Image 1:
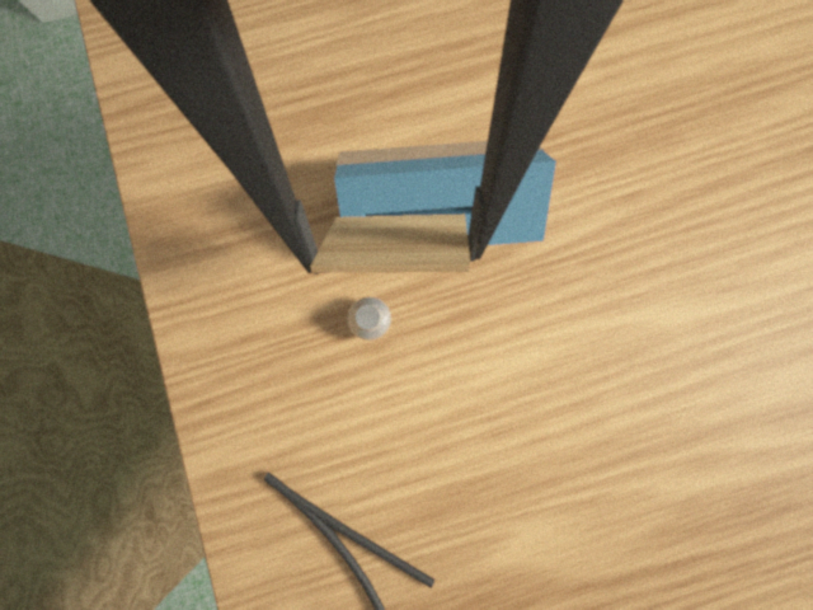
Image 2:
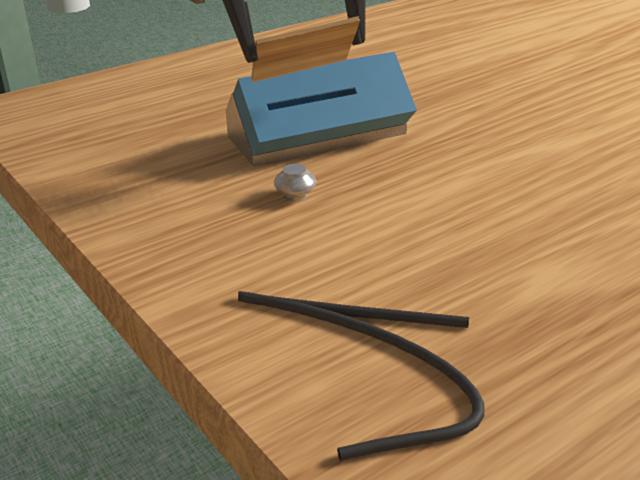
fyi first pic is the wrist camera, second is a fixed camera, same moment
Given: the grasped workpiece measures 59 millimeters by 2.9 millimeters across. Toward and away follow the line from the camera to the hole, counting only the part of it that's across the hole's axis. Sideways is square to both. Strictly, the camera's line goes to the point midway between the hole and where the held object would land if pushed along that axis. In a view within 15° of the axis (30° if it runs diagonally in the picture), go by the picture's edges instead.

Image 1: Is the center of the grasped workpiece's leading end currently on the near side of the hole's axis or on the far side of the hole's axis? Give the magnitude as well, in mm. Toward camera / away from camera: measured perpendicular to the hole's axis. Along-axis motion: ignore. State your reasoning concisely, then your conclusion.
Image 1: leading end at [399, 218], hole at [422, 214]
Image 2: leading end at [299, 69], hole at [312, 98]
Let g be the gap along the axis, d the offset away from image 1's camera, and s the offset to the right in image 1
s ≈ -11.2 mm
In image 1 it looks -0.7 mm out along the axis: 0.4 g + 0.91 d + 0.06 s = -0.7
In image 2 it looks 11.1 mm out along the axis: 0.52 g - 0.52 d + 0.67 s = 11.1
Solving: g = 24.8 mm, d = -10.9 mm
Answer: Near side, 10.9 mm
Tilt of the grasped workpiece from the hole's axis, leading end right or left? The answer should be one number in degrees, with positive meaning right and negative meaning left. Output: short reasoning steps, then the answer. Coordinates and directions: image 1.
Leading end at [399, 218]
30 mm back along its center line: [393, 249]
If it were straight, that would be at [403, 249]
The difference has a component of 10.4 px left
At about 2.51 px/mm, that's 10.4 / 2.51 = 4.1 mm
Its tail end leans asin(4.1 / 30) = 8° that way, so its leading end points right
Answer: 8
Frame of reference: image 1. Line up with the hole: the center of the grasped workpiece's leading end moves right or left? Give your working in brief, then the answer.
Leading end at [399, 218], hole at [422, 214]
Gap along the axis ≈ 24.7 mm
Pushed straight in, it lands at [397, 198]
Its miss has a component of 21.7 px left
Scale that way ≈ 1.95 px/mm
Offset = 21.7 / 1.95 = 11.1 mm
Answer: Right
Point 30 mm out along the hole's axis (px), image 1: [428, 240]
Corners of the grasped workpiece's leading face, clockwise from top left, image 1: [336, 216], [465, 214], [464, 220], [337, 222]
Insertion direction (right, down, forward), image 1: [-0.07, -0.58, 0.81]
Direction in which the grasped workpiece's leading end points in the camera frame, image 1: [0.07, -0.59, 0.81]
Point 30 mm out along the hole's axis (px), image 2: [325, 75]
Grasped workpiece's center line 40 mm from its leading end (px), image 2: [307, 34]
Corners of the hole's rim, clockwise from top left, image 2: [266, 104], [354, 87], [356, 93], [268, 110]
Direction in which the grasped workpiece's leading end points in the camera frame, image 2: [-0.14, 0.27, 0.95]
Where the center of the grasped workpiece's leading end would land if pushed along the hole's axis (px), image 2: [289, 88]
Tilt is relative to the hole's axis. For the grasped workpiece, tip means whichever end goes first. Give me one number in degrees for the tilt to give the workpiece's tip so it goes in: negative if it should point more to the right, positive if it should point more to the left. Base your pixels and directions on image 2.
+6°
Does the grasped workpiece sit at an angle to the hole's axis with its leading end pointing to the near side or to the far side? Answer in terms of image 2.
Far side
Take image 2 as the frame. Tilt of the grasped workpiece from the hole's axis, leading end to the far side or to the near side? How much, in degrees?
Far side, 5 degrees
